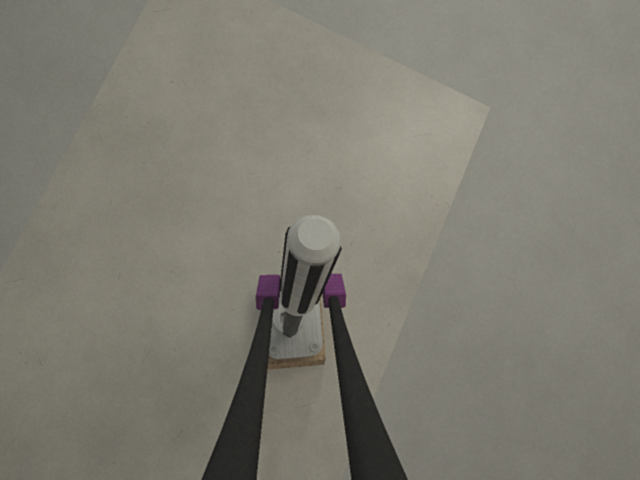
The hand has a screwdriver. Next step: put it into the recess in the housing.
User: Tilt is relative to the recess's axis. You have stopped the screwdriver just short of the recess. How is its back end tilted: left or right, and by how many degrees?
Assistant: Right, 3°
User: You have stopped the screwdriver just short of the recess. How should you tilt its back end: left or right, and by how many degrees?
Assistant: Left, 3°
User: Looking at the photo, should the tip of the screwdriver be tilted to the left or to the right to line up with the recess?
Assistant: To the right.
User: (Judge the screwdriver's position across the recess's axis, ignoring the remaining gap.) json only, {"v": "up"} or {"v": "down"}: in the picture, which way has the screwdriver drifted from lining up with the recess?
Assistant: {"v": "down"}
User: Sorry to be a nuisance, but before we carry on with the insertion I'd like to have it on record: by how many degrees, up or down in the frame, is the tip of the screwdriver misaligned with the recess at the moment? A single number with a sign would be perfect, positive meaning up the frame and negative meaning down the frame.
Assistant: -7°
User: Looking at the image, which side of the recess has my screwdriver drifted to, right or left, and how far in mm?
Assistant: Right, 1.0 mm
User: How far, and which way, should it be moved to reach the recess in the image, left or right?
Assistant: 1.0 mm left
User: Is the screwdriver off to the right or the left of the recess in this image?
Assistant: The right
